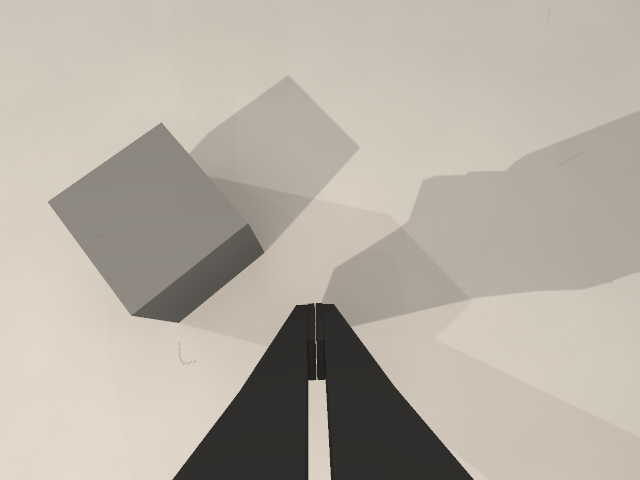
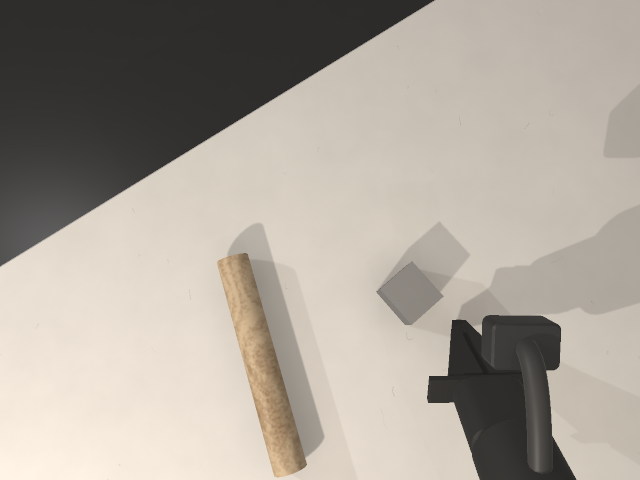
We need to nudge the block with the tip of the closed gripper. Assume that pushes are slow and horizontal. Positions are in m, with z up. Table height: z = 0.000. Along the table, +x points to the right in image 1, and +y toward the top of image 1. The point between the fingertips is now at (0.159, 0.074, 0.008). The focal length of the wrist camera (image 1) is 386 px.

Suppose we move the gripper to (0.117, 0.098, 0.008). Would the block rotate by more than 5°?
No

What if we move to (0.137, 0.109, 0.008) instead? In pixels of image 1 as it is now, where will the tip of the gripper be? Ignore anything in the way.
(255, 223)
